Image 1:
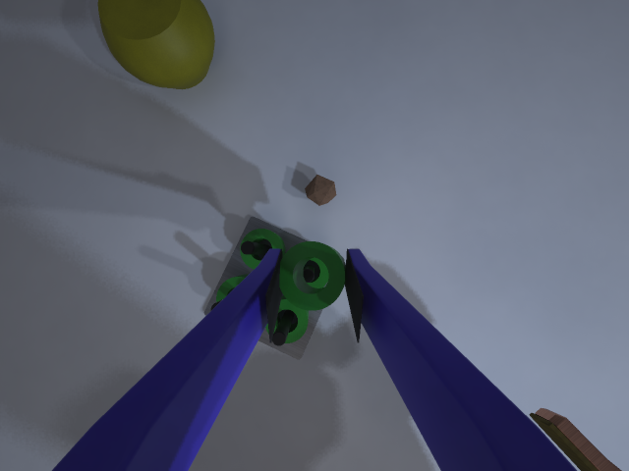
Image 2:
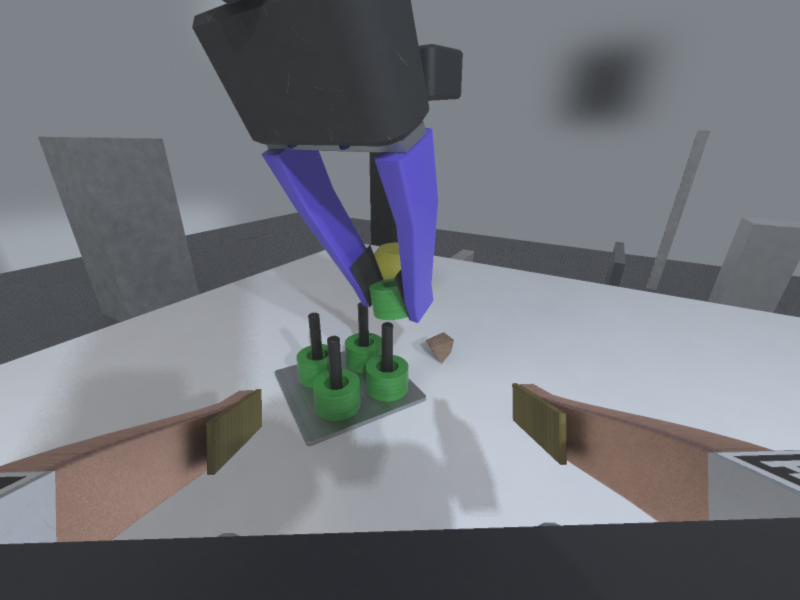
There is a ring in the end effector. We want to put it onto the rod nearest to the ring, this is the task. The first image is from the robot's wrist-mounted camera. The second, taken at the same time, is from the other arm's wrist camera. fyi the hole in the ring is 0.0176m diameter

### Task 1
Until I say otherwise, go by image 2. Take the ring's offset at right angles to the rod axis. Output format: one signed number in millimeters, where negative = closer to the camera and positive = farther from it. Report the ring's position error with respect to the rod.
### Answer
-1.3

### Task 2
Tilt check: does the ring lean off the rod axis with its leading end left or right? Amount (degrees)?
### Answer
right, 8 deg

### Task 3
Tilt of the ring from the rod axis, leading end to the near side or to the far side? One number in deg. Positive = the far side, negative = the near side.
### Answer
-7
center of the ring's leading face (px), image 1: x=317, y=272
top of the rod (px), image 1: x=307, y=275
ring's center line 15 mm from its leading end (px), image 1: x=312, y=274
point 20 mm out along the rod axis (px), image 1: x=306, y=279
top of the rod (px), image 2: x=387, y=324
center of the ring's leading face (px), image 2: x=396, y=311
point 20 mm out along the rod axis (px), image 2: x=387, y=299
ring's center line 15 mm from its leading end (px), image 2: x=393, y=291
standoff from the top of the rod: 10.9 mm
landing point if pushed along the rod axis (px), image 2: x=396, y=325
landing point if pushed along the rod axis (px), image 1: x=317, y=271

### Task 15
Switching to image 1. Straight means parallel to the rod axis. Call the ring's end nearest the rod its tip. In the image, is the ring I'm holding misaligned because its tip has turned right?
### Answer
Yes

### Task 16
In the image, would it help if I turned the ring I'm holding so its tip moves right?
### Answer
No
